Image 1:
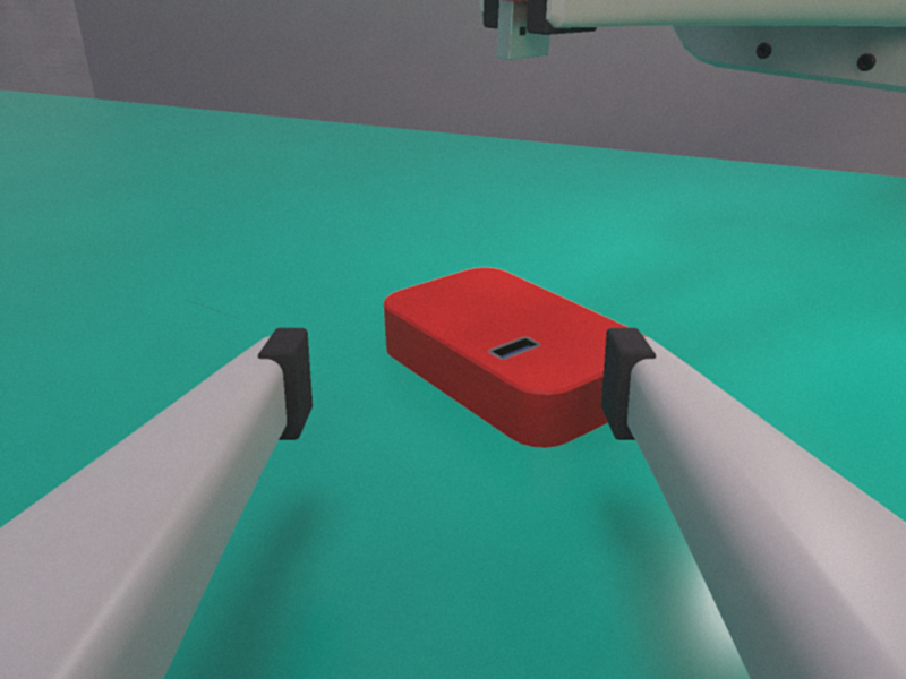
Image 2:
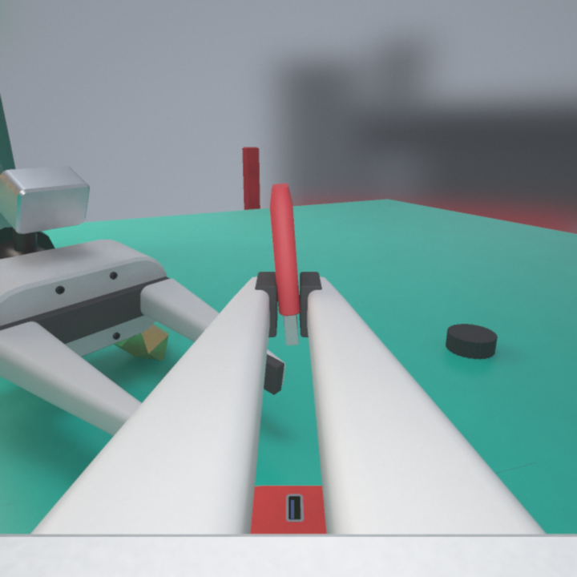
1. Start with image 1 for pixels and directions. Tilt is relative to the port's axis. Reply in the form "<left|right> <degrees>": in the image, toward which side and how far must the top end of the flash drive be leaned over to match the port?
left 3
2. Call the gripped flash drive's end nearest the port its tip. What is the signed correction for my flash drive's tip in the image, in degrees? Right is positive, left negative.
3°
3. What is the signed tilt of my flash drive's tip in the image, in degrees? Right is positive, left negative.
-3°
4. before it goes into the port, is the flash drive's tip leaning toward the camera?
no
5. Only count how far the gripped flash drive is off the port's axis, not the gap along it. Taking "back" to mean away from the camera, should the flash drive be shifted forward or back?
back
